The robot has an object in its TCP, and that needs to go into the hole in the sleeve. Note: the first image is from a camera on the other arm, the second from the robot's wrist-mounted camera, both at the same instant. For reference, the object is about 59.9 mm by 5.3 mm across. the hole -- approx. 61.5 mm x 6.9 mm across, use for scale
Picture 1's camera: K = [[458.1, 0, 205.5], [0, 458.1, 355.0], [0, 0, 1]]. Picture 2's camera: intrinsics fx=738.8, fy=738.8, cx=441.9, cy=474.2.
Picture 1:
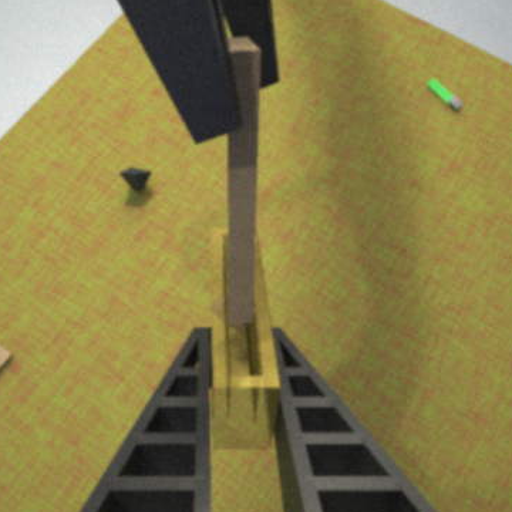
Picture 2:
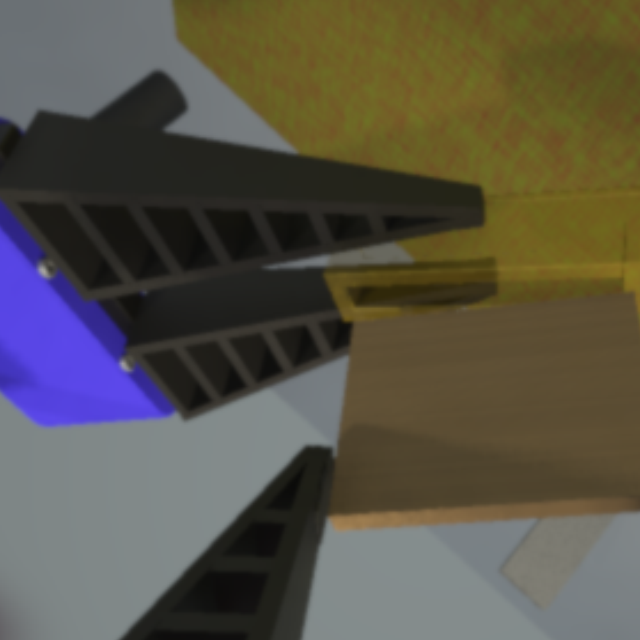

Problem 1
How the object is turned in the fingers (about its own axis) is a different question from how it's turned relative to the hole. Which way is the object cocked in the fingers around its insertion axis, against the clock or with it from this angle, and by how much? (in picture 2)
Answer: Against the clock, 10°

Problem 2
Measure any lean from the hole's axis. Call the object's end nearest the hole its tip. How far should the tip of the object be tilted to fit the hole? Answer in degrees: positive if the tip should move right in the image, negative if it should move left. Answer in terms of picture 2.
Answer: +8°

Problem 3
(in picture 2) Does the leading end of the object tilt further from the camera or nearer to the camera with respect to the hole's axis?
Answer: Further

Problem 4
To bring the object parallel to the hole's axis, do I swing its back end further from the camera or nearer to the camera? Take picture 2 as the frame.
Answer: Further

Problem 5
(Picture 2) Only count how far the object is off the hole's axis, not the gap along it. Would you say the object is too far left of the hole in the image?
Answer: No

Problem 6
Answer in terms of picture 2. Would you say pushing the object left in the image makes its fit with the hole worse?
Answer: No

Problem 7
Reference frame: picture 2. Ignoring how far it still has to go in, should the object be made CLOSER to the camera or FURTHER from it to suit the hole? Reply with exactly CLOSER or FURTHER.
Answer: FURTHER
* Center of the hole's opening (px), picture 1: [239, 292]
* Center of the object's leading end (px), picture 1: [238, 265]
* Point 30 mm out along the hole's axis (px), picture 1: [246, 187]
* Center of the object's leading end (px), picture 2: [491, 315]
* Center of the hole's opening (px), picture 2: [478, 295]
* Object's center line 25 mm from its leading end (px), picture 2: [492, 404]
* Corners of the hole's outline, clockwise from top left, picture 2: [345, 288], [621, 279], [621, 303], [354, 309]
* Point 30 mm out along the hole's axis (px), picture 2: [456, 403]
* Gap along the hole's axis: 6.3 mm
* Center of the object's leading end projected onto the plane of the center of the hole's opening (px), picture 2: [495, 294]
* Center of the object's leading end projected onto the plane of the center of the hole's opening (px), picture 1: [237, 283]

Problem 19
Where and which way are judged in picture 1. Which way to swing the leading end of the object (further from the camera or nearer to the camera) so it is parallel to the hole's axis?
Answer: Further
